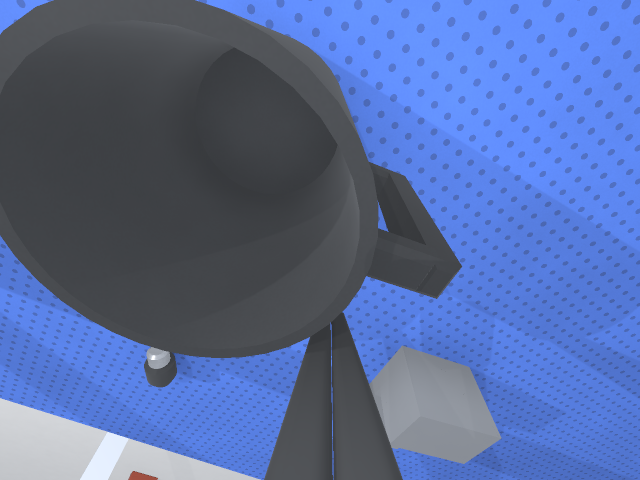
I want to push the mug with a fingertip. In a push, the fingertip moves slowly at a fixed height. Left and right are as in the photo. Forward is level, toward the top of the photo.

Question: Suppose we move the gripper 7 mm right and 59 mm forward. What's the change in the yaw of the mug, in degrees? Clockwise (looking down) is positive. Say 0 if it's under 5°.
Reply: -31
